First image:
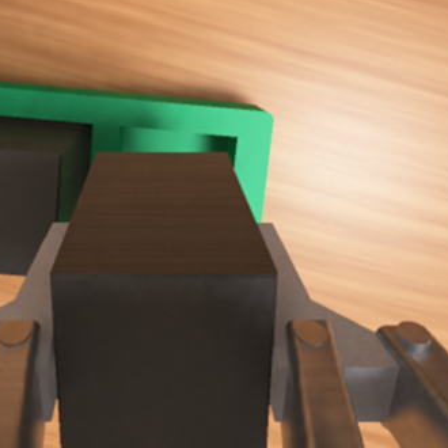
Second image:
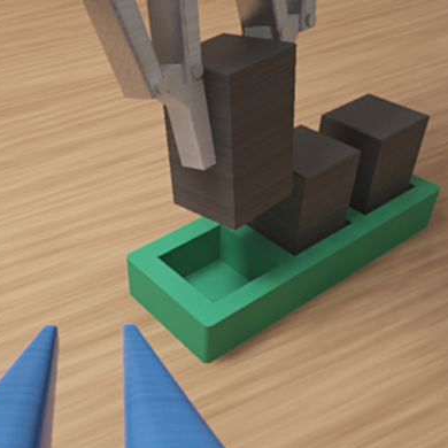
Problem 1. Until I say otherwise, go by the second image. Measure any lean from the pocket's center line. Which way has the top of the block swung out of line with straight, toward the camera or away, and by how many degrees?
Away from the camera, 4°
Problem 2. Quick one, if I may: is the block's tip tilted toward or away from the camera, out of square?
Toward
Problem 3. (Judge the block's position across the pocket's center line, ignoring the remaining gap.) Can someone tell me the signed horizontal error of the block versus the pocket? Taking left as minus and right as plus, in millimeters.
+4.5 mm
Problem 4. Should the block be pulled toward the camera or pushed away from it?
pulled
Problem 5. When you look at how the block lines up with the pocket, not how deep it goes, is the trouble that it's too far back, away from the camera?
Yes
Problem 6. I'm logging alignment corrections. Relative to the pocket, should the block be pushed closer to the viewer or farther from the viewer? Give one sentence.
It should be pushed closer to the viewer.
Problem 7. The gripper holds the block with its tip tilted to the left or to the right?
The tip is tilted to the right.
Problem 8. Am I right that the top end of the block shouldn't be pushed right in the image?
No
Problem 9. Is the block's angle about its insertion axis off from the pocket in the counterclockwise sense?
Yes.
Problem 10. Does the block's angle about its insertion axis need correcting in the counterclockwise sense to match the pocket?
No.
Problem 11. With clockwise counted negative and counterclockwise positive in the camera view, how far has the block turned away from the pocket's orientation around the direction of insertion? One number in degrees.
+5°
